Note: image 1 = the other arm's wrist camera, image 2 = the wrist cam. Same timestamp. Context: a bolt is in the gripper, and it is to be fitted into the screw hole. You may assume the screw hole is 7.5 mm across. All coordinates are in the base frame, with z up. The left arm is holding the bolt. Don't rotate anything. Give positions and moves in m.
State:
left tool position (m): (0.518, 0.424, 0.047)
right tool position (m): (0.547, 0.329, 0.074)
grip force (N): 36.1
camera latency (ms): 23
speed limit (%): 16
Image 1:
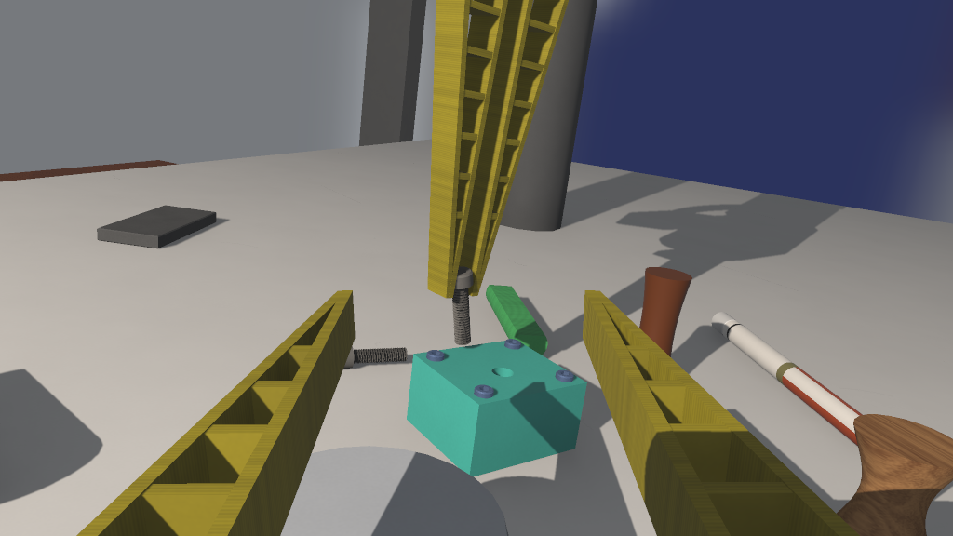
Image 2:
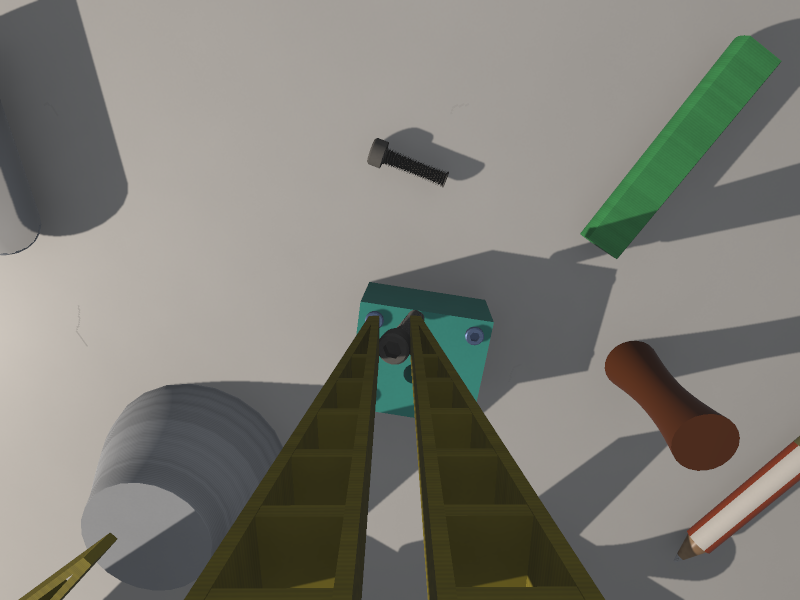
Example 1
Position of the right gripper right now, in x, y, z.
(0.547, 0.329, 0.074)
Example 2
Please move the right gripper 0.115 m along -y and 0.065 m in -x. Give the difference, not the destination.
(-0.065, -0.115, 0.000)
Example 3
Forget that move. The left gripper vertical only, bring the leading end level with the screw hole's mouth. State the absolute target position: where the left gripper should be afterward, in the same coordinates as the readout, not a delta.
(0.518, 0.424, 0.044)
